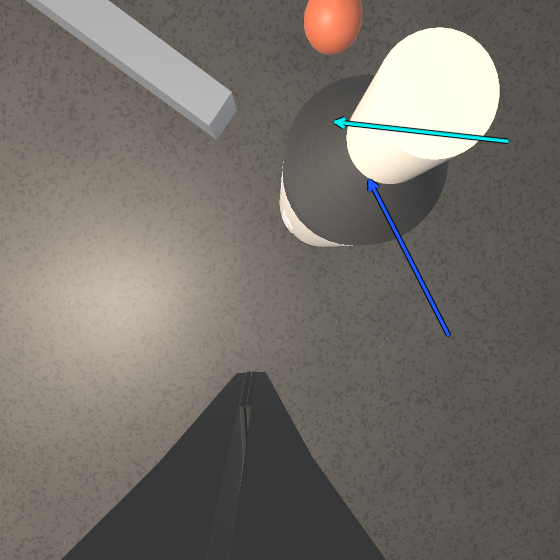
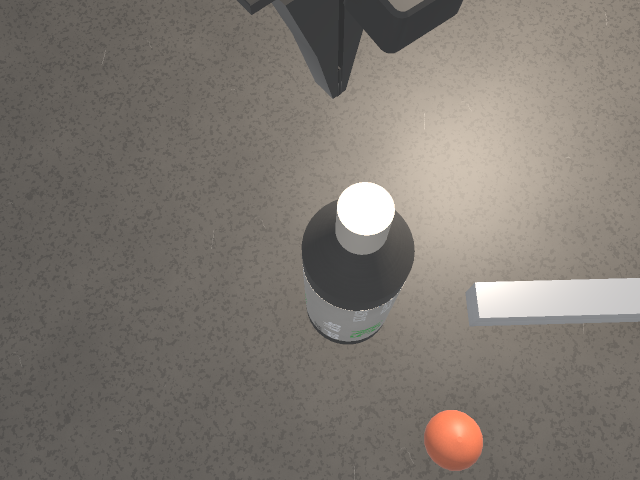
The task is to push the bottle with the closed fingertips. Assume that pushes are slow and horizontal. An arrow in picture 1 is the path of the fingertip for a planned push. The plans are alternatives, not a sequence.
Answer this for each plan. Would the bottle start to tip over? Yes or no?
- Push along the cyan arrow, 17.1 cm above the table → Yes
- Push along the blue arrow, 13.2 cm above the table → Yes
